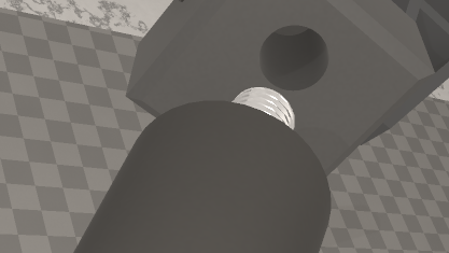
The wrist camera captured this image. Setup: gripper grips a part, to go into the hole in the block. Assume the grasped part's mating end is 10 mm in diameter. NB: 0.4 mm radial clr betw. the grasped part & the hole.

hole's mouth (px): [294, 58]
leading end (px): [262, 116]
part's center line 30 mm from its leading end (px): [211, 232]
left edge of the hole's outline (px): [259, 60]
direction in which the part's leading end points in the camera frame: [0.19, -0.60, 0.77]
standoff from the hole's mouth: 12.1 mm
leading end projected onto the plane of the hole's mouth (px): [261, 79]
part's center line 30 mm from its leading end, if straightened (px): [265, 235]
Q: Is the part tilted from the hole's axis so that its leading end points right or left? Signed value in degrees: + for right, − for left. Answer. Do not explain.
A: 12
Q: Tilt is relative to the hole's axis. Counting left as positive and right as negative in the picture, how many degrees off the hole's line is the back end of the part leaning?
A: 12°
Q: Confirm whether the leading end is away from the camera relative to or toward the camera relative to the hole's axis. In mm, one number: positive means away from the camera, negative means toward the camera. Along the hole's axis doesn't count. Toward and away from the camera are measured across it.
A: 3.2
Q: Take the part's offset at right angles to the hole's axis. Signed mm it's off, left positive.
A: 5.2 mm
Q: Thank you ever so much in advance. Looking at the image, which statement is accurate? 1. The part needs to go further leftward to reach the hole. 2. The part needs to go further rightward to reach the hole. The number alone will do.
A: 2
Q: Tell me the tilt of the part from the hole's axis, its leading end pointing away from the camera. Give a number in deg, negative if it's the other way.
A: 1
